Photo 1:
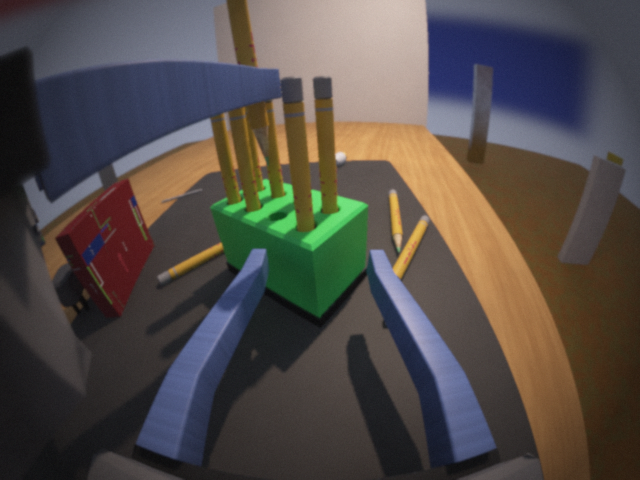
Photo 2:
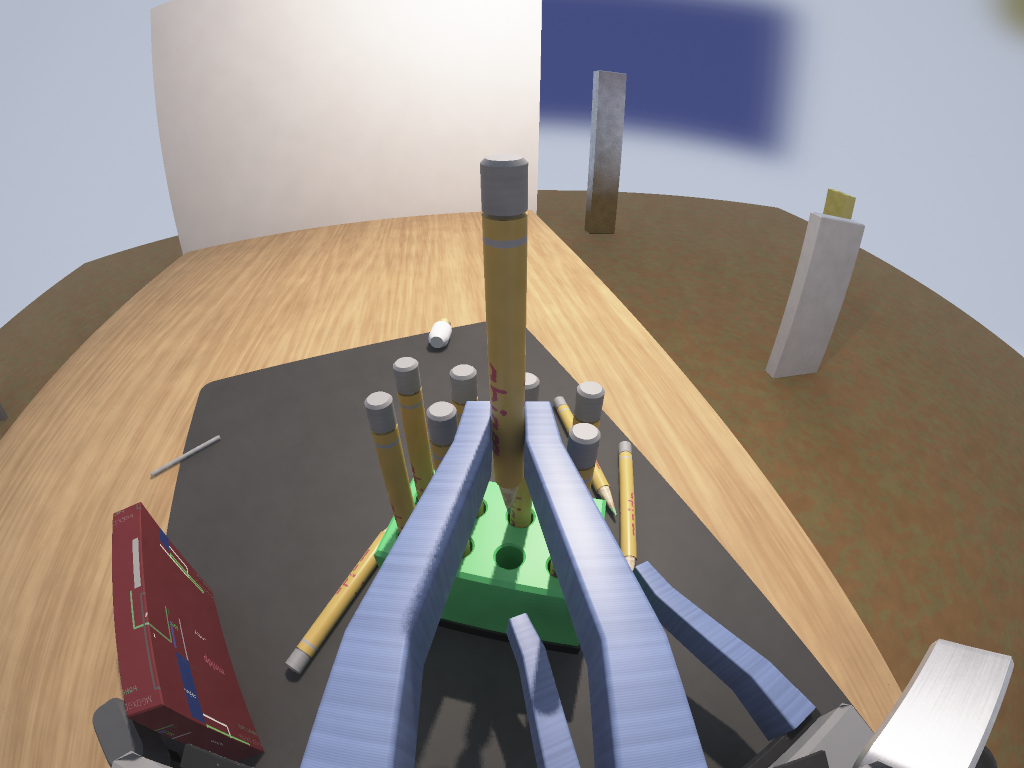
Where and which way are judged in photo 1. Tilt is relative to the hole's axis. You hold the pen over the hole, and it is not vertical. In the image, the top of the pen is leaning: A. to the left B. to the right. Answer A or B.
A

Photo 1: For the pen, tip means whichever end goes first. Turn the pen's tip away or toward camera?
toward

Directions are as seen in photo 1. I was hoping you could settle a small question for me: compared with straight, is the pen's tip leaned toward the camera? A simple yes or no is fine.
No
